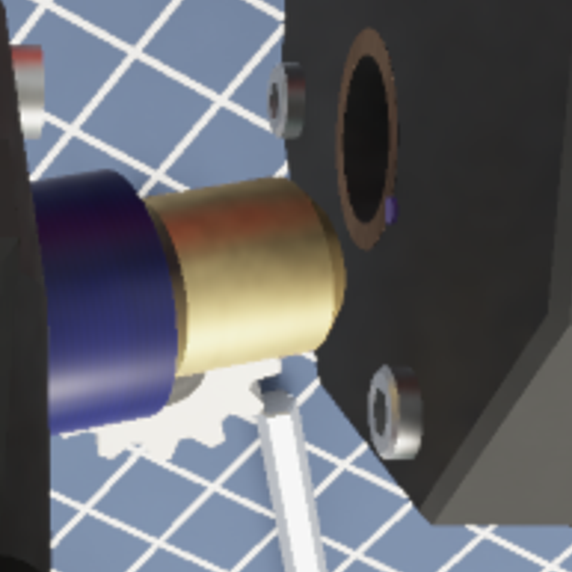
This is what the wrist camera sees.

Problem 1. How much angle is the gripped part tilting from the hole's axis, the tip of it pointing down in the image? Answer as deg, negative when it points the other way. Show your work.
Tip at (313, 259)
10 mm back along its center line: (178, 283)
If it were straight, that would be at (167, 258)
The difference has a component of 23.1 px down in the image
At about 14.74 px/mm, that's 23.1 / 14.74 = 1.6 mm
Its back end leans asin(1.6 / 10) = 9° that way, so its tip points up in the image
=> -9
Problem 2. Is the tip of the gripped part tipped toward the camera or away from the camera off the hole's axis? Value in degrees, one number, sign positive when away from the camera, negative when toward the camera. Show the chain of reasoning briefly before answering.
If it were straight, the gripped part would be seen about 76° from end-on
It's seen about 63° from end-on
Its back end leans 76 - 63 = 13° toward the camera, so its tip points away from the camera
=> 13
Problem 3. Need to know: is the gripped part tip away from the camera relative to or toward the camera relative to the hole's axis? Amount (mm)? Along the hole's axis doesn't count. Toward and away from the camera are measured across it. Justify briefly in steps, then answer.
Tip at (313, 259), hole at (365, 139)
Gap along the axis ≈ 7.4 mm
Pushed straight in, it lands at (420, 260)
Its miss has a component of 55.6 px toward the camera
Scale that way ≈ 4.0 px/mm
Offset = 55.6 / 4.0 = 13.9 mm
=> Toward, 13.9 mm
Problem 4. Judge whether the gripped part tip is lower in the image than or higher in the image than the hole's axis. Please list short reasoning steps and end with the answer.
Tip at (313, 259), hole at (365, 139)
Gap along the axis ≈ 7.4 mm
Pushed straight in, it lands at (420, 260)
Its miss has a component of 120.3 px down in the image
Scale that way ≈ 13.86 px/mm
Offset = 120.3 / 13.86 = 8.7 mm
=> Lower
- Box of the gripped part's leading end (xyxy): [283, 198, 344, 321]
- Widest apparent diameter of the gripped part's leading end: 125 px
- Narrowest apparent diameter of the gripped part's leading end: 57 px
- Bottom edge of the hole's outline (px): (365, 223)
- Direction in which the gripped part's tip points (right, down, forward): [0.96, -0.15, 0.23]
